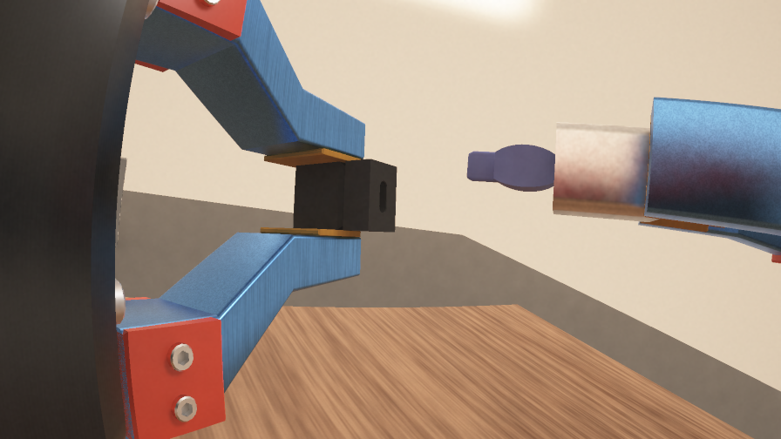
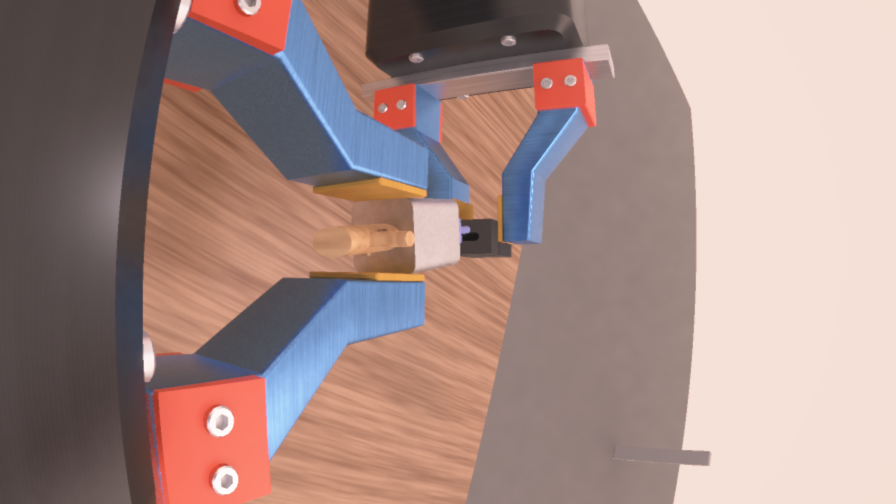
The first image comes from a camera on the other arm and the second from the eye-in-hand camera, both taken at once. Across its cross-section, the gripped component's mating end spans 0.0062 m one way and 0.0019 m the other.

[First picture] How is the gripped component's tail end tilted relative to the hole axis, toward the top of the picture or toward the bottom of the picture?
down

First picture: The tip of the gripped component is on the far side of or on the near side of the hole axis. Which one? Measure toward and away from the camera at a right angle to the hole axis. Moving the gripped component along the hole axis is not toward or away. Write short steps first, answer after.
The first picture: leading end at [468, 165], hole at [383, 196]
The second picture: leading end at [461, 229], hole at [468, 236]
Let g be the gap along the axis, d the offset away from the first picture's camera, and s the offset downward in the first picture
s ≈ -6.0 mm
In the first picture it looks 17.6 mm out along the axis: 0.85 g + 0.53 d + 0.02 s = 17.6
In the second picture it looks -1.5 mm across the axis (down is positive): 0.92 d + 0.39 s = -1.5
Solving: g = 20.3 mm, d = 0.9 mm
So: far side

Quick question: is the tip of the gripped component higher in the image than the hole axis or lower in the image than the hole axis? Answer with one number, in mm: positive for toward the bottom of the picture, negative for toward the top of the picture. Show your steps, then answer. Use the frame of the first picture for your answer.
Leading end at [468, 165], hole at [383, 196]
Gap along the axis ≈ 20.3 mm
Pushed straight in, it lands at [384, 170]
Its miss has a component of 26.3 px toward the top of the picture
Scale that way ≈ 4.42 px/mm
Offset = 26.3 / 4.42 = 6.0 mm
So: -6.0

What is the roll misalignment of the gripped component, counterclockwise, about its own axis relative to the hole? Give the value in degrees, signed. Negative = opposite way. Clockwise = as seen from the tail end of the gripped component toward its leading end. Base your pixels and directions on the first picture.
-1

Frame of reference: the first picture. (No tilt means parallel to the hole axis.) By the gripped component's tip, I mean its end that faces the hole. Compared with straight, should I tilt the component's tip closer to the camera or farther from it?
Farther from the camera.

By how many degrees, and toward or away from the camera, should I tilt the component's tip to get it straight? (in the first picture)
7 degrees, away from the camera.

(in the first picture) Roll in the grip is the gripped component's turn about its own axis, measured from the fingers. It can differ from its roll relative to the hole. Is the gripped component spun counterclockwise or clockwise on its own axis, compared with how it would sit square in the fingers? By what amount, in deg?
0 degrees
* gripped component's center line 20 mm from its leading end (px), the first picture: [566, 171]
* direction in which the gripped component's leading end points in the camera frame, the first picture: [-0.92, -0.08, 0.39]
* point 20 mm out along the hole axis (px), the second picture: [442, 230]
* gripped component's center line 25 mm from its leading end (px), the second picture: [414, 234]
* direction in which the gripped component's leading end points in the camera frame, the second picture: [0.47, -0.08, 0.88]
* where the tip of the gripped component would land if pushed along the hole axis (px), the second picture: [486, 236]

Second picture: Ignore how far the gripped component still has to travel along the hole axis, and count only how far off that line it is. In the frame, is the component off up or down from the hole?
up

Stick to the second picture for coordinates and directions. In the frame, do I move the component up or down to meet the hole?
down
